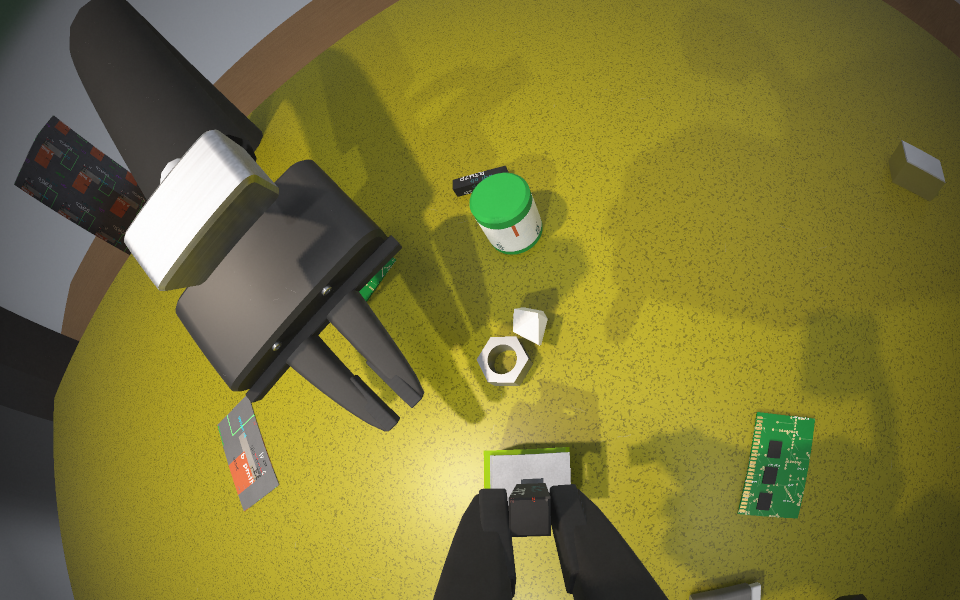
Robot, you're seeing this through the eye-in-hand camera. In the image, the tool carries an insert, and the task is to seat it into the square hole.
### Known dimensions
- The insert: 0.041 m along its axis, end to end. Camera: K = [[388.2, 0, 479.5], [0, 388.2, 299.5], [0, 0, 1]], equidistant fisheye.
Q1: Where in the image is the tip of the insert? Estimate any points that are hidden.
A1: (531, 497)
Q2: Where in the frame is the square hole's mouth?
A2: (532, 490)
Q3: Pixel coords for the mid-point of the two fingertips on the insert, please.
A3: (527, 498)
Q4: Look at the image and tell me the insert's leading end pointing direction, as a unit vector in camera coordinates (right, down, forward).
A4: [0.14, 0.38, 0.91]
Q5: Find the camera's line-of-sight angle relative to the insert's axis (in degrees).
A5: 7
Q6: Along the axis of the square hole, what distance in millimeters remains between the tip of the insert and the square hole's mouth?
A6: Hard to tell from nearly end-on: probably 32 to 51 mm. A side view would settle it.
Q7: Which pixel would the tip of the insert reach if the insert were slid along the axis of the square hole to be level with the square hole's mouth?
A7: (514, 486)
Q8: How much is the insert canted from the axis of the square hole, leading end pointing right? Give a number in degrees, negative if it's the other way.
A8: +10
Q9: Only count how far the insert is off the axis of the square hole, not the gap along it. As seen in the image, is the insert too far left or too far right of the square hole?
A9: Too far left
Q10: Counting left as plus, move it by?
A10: -7.9 mm
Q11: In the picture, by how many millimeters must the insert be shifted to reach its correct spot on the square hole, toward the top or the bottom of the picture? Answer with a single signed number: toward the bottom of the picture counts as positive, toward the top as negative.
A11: +1.7 mm
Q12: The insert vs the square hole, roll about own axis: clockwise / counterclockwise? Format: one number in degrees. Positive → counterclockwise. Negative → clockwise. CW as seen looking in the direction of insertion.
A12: 0
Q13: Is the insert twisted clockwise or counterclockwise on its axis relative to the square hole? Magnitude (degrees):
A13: 0 degrees
